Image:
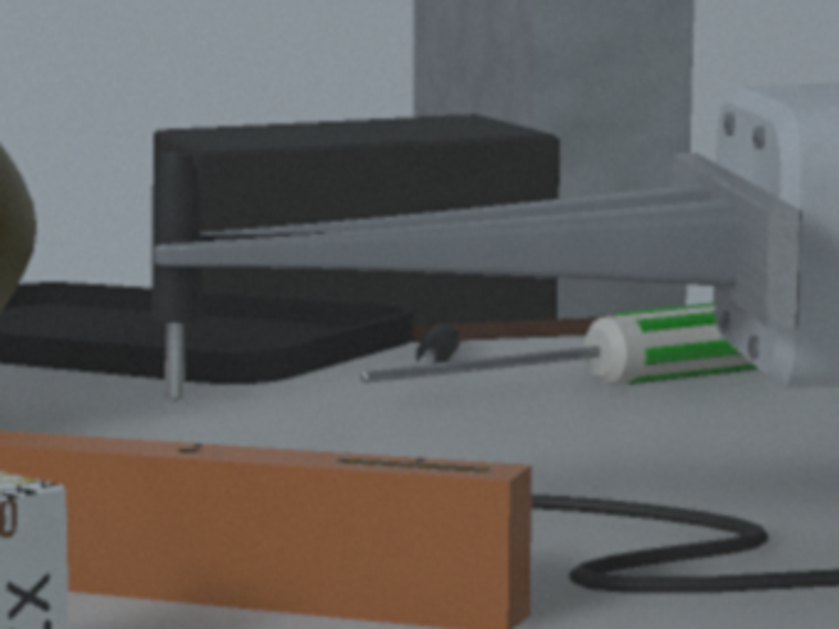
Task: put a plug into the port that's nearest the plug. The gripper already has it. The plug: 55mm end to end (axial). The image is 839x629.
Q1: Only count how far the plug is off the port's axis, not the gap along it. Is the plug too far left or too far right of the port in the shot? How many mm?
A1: Left, 3.0 mm
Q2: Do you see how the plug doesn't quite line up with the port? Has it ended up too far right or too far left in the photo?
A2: It's ended up too far left.
